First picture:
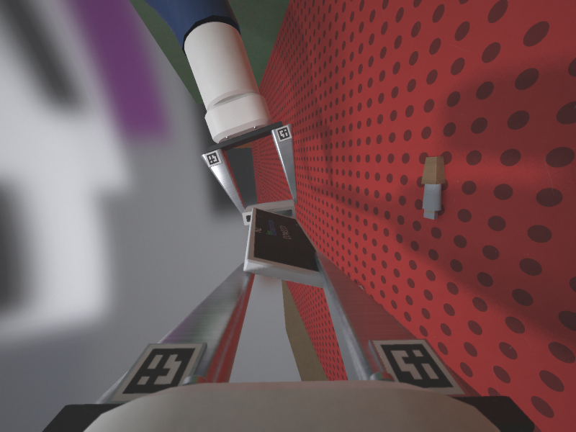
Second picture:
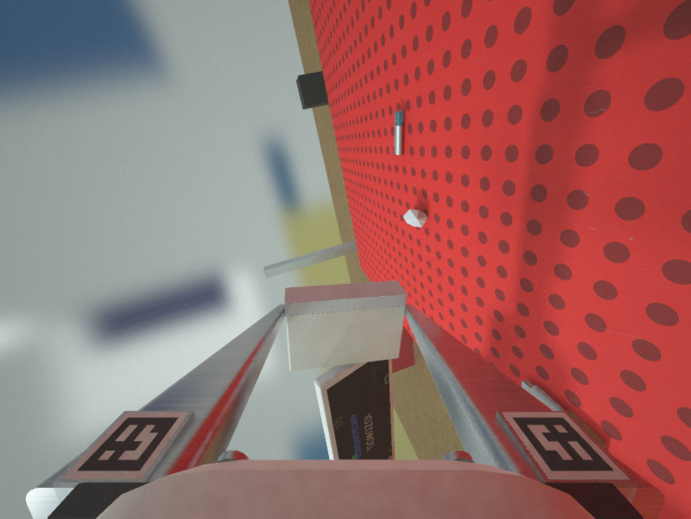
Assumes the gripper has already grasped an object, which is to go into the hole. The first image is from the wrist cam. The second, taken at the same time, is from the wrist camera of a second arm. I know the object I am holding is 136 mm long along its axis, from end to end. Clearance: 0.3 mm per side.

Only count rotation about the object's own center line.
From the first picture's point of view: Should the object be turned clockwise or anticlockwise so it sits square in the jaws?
anticlockwise
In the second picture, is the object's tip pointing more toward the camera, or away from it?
toward
